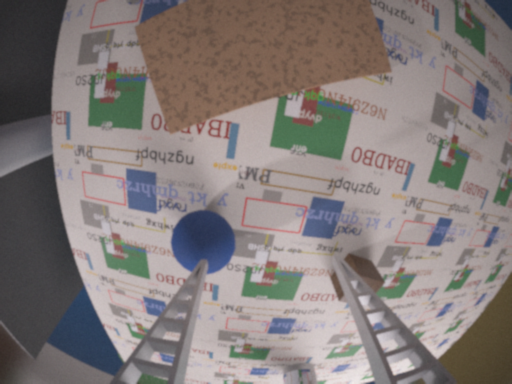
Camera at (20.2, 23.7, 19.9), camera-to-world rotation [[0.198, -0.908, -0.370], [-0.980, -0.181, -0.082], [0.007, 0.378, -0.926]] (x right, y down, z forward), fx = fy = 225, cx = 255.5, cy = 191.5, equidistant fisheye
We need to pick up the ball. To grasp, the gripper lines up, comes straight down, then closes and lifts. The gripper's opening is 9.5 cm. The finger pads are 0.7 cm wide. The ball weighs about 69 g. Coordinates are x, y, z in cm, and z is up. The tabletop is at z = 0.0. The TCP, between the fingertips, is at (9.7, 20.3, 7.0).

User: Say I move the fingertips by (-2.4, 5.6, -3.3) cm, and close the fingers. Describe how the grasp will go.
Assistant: It's held firmly, and lifts cleanly.

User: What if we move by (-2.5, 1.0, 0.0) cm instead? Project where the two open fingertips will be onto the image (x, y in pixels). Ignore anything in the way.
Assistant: (193, 282) and (309, 281)

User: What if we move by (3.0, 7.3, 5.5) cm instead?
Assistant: (72, 252) and (241, 266)

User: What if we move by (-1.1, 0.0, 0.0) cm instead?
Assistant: (206, 273) and (327, 269)

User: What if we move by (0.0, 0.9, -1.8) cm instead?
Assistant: (200, 246) and (316, 244)

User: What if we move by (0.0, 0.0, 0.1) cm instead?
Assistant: (207, 263) and (332, 259)

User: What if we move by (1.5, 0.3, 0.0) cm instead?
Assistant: (205, 246) and (336, 242)

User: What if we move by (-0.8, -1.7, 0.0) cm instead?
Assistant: (227, 274) and (346, 268)

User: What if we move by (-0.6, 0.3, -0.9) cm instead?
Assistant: (204, 260) and (323, 257)
